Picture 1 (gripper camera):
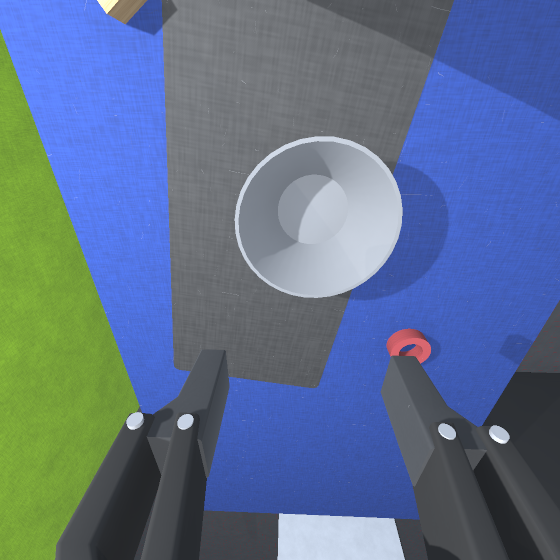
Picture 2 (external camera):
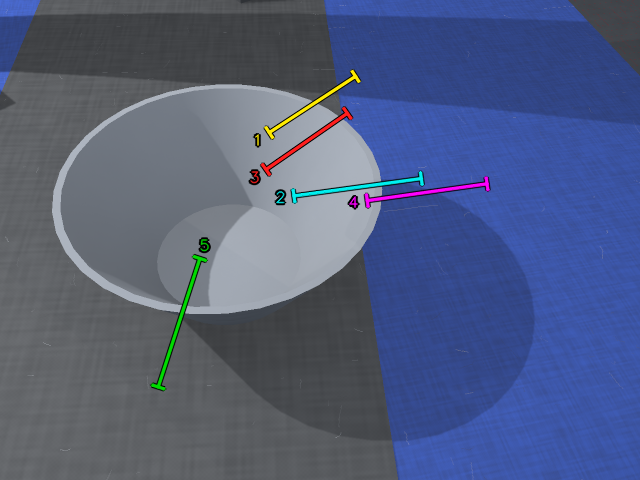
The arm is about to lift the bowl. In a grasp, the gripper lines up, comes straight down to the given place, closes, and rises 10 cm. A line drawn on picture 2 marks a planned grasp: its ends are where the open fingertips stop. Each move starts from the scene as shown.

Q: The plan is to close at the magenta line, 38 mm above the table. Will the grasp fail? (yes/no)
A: yes

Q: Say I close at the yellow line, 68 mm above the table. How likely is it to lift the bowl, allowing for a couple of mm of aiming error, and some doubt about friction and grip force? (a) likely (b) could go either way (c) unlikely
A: c

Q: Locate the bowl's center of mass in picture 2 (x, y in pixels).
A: (226, 227)
